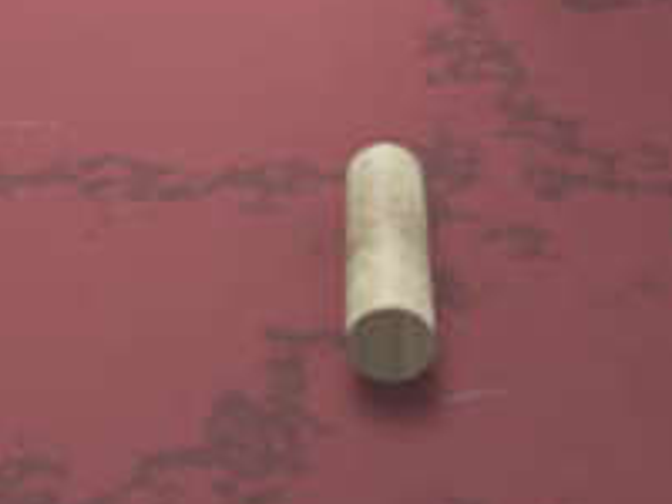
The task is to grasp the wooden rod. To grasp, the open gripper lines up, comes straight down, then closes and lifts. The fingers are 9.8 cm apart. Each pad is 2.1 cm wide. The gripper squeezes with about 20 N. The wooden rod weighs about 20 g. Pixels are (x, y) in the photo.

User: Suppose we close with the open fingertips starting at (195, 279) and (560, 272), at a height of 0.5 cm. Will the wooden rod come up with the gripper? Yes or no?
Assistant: Yes
